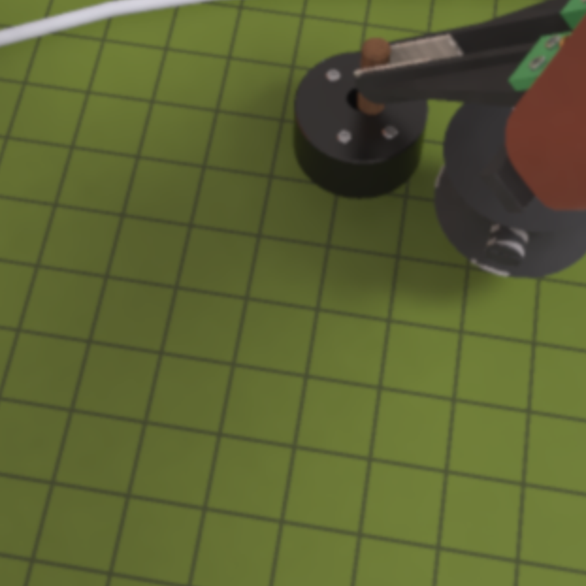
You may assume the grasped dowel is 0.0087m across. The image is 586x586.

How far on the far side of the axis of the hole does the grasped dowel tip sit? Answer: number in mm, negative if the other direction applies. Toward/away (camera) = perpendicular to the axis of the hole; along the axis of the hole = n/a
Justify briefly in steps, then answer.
Bottom at (371, 104), hole at (360, 98)
Gap along the axis ≈ 0.2 mm
Pushed straight in, it lands at (371, 105)
Its miss has a component of 5.1 px toward the camera
Scale that way ≈ 2.6 px/mm
Offset = 5.1 / 2.6 = 2.0 mm
=> -2.0

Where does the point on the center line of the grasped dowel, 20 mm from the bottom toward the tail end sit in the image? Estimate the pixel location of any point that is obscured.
(374, 68)

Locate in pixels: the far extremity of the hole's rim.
(361, 86)

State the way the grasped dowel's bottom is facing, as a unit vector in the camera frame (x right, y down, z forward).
[-0.01, 0.58, 0.81]
